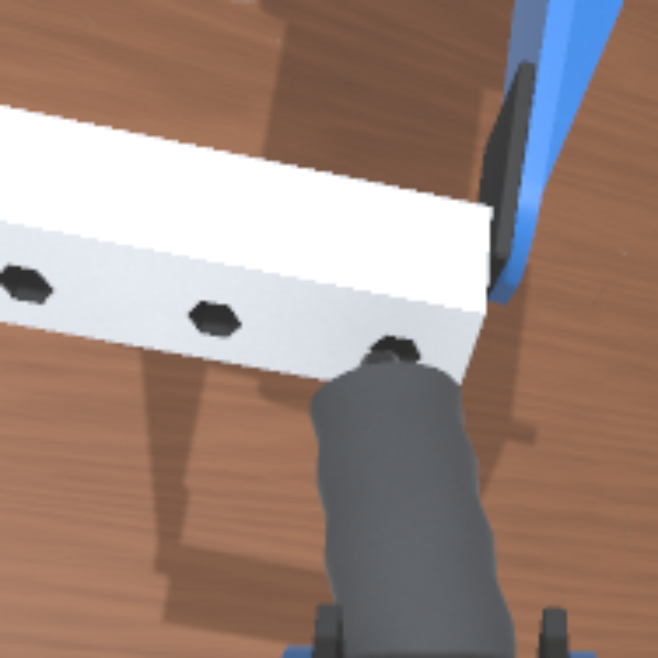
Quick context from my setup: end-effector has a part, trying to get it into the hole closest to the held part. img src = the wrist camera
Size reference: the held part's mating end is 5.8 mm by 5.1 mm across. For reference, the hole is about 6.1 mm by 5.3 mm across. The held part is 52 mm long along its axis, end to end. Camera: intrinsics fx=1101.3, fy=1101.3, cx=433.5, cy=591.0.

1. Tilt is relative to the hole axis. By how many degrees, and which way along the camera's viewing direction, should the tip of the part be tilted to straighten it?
9.8° toward the camera

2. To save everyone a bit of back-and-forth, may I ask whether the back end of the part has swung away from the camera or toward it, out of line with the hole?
Toward

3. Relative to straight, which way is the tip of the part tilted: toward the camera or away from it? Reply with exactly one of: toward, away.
away

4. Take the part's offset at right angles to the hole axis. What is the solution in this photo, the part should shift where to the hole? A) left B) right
B

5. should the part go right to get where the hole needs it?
yes

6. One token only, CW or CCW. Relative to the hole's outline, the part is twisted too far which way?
CCW

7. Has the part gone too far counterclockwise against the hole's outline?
Yes

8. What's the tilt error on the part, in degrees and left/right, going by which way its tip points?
10.5° left

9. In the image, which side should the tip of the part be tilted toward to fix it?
Right

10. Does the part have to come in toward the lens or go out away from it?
out

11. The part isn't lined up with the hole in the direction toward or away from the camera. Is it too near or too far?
Too near

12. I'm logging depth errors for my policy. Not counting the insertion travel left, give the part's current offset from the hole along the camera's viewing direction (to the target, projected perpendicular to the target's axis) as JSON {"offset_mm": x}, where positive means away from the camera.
{"offset_mm": -1.0}
